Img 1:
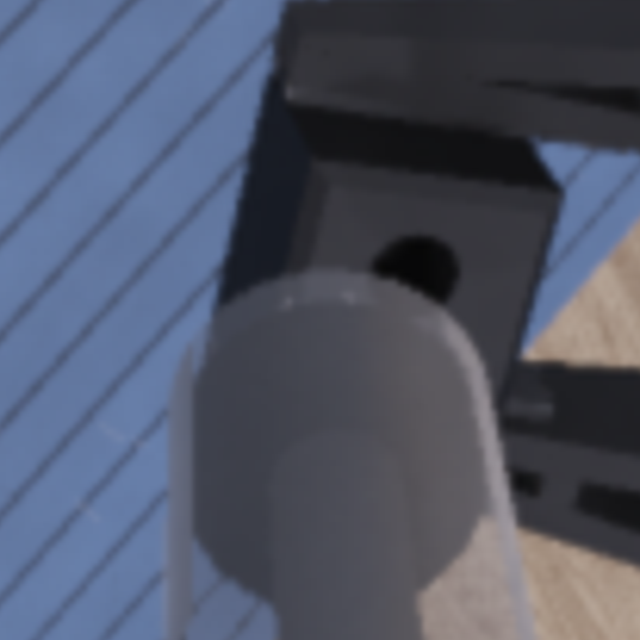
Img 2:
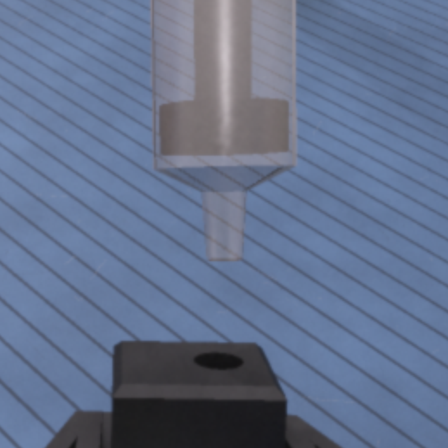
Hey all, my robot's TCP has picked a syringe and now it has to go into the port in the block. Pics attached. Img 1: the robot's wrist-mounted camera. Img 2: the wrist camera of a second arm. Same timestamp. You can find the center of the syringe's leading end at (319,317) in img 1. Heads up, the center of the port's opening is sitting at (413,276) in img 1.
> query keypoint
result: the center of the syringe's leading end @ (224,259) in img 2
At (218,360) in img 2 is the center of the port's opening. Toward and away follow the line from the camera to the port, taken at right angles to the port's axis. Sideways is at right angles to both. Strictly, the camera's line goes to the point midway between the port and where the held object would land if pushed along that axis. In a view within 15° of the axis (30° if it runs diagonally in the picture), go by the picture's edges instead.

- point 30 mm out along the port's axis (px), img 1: (541,524)
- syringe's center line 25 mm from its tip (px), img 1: (341,543)
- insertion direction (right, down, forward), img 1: [-0.16, -0.56, 0.81]
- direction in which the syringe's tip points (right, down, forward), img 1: [0.00, -0.56, 0.83]
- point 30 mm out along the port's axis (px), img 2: (228,107)
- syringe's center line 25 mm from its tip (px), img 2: (222,60)
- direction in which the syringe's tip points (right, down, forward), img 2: [0.02, 1.00, 0.08]
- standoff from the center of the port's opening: 10.4 mm
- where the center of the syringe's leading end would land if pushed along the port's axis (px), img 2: (221,337)
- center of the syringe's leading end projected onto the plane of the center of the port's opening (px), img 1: (285,241)
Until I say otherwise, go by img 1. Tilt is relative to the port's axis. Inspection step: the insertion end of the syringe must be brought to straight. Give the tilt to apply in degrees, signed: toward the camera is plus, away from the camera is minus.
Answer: 4°
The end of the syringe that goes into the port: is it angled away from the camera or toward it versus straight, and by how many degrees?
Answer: Away from the camera, 4°
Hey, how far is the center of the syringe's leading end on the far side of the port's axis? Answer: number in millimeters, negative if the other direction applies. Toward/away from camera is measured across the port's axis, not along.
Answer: -6.2
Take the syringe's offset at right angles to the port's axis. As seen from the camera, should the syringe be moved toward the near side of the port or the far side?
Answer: far
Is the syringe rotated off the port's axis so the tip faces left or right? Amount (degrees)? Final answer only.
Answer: right, 8°
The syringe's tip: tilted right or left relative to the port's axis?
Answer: right
